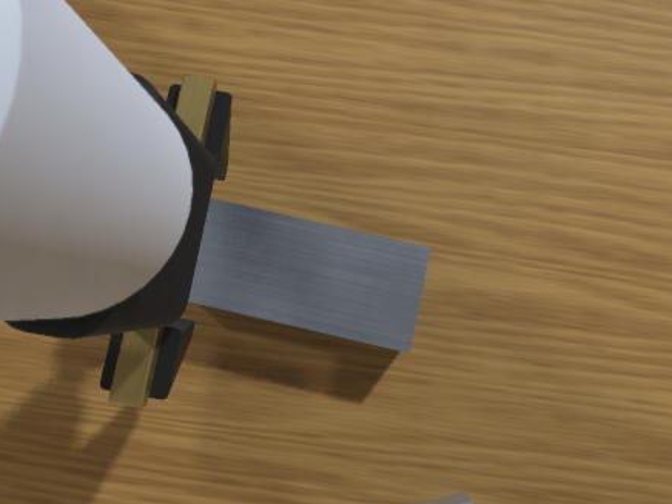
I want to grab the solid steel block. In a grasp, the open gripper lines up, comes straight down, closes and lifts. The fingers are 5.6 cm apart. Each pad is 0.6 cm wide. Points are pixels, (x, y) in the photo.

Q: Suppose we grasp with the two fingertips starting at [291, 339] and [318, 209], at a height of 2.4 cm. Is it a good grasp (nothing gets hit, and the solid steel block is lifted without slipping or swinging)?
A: Yes
